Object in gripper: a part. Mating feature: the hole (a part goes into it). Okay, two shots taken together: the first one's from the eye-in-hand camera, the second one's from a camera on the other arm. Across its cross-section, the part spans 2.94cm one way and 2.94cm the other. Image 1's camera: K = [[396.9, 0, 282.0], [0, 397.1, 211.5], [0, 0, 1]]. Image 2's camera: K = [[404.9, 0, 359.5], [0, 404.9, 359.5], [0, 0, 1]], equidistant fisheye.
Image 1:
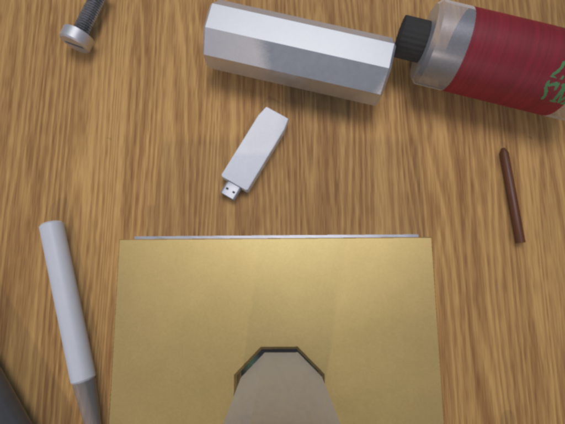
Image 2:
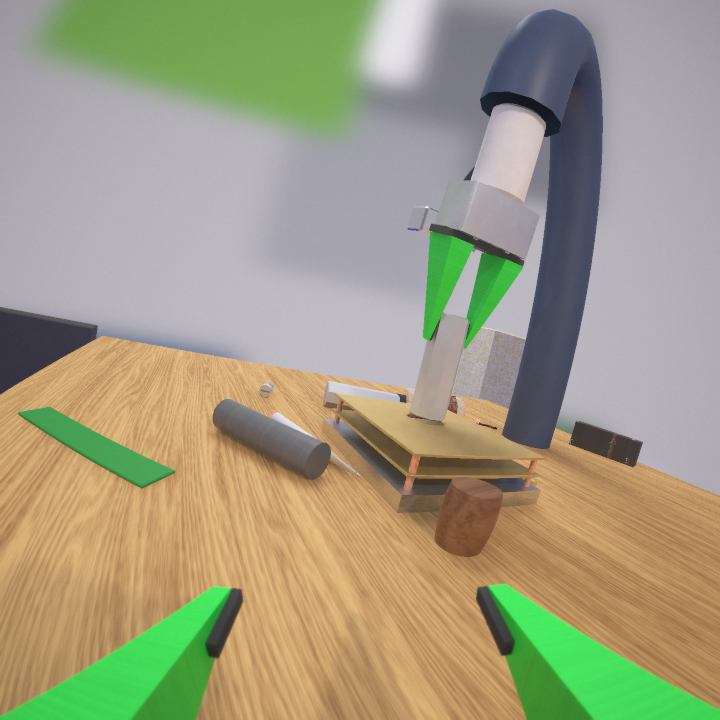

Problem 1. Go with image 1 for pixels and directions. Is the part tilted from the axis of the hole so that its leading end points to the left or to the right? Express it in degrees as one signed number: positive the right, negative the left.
0

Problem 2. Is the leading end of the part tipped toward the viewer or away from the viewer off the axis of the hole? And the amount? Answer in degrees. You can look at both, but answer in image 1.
0°
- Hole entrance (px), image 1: (279, 394)
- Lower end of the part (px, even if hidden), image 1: (281, 394)
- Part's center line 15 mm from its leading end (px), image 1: (281, 407)
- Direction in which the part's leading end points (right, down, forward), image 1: [0.00, 0.15, 0.99]
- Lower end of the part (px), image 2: (426, 416)
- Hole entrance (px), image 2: (425, 419)
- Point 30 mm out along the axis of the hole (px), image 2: (434, 385)
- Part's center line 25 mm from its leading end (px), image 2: (434, 388)
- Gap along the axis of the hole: 2.4 mm
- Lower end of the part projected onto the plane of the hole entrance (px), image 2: (426, 419)
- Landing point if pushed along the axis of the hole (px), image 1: (281, 392)
